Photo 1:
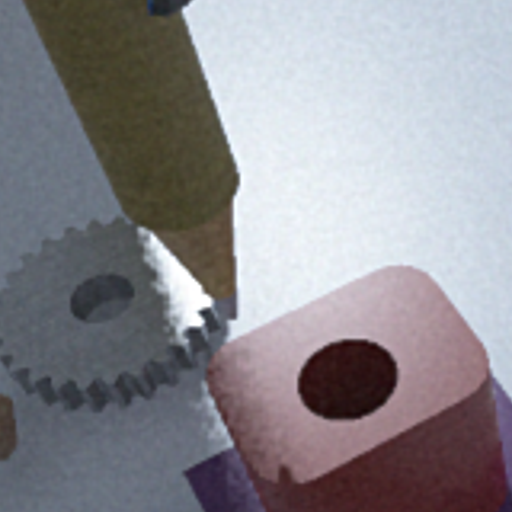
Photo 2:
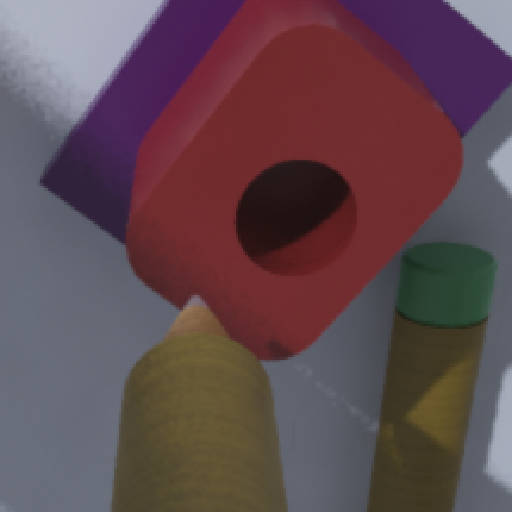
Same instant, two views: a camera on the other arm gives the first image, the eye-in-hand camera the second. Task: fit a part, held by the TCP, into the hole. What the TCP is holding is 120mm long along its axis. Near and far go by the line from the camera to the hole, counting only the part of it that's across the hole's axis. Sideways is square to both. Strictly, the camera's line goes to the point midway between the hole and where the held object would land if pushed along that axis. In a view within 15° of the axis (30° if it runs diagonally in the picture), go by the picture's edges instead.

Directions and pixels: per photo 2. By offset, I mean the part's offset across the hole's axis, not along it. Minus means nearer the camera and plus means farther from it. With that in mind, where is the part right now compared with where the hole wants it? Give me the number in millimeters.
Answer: +3 mm
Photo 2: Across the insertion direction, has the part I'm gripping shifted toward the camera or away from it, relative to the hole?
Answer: It has shifted away from the camera.
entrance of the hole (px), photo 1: (347, 378)
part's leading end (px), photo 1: (233, 316)
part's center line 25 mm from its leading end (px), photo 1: (195, 224)
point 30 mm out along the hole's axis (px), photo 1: (317, 281)
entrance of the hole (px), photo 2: (295, 219)
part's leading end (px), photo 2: (196, 301)
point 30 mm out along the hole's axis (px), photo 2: (311, 287)
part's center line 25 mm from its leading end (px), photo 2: (196, 372)
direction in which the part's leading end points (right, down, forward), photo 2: [0.09, -0.51, 0.85]
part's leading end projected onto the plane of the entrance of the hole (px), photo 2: (195, 254)
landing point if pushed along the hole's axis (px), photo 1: (259, 381)
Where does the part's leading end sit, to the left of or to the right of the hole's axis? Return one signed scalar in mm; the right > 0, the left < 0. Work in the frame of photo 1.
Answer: -16
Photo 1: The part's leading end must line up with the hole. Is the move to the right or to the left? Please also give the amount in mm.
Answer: 16 mm right
